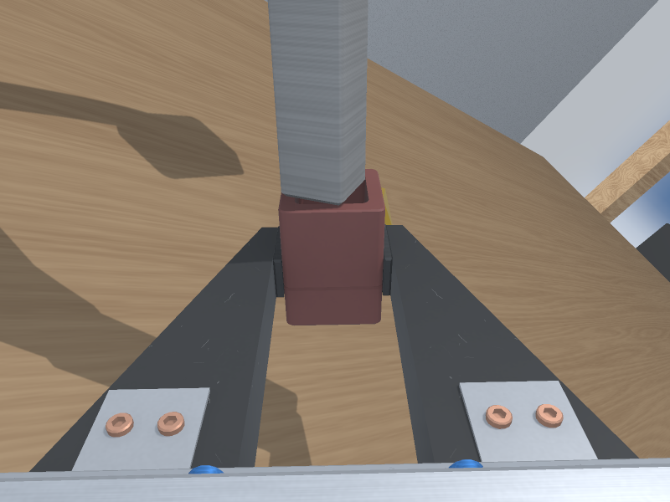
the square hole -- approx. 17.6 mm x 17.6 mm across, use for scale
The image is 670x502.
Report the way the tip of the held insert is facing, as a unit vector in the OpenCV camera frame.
[0.01, 0.86, 0.52]
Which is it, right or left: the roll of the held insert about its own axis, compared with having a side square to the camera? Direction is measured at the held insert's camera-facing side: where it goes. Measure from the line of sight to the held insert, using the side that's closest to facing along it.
Left
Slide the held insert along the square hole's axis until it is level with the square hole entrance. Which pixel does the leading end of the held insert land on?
(324, 189)
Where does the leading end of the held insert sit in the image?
(324, 189)
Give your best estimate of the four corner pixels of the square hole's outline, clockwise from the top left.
(297, 174), (364, 173), (369, 203), (294, 204)
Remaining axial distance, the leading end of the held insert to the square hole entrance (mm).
0.2 mm
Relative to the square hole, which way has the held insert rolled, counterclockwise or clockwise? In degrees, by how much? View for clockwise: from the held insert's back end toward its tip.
Clockwise, 24°
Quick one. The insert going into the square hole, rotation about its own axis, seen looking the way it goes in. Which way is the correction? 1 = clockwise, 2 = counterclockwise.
2
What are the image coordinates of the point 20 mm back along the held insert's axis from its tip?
(322, 108)
